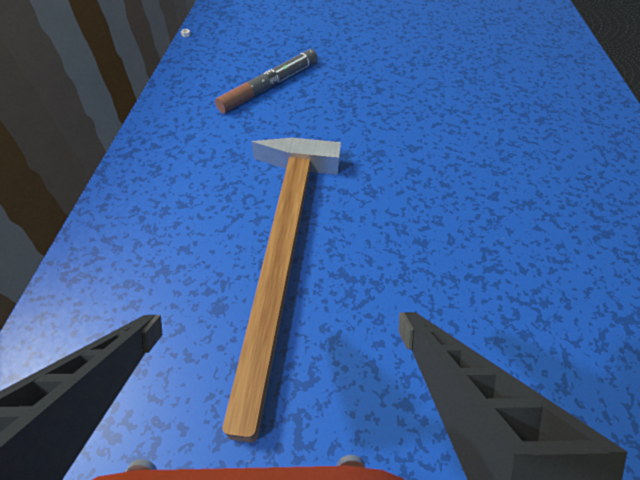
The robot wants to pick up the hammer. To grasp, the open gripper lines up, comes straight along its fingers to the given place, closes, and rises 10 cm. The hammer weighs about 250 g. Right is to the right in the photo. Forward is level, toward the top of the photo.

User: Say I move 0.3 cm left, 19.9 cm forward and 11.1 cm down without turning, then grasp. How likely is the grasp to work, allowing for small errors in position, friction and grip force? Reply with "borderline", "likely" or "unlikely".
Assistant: likely

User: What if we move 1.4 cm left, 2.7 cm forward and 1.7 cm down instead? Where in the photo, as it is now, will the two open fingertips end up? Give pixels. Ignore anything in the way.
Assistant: (156, 285) and (355, 284)

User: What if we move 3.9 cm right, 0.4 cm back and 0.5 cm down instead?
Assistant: (267, 341) and (497, 338)

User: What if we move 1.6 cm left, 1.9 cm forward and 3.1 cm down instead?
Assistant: (156, 316) and (349, 314)
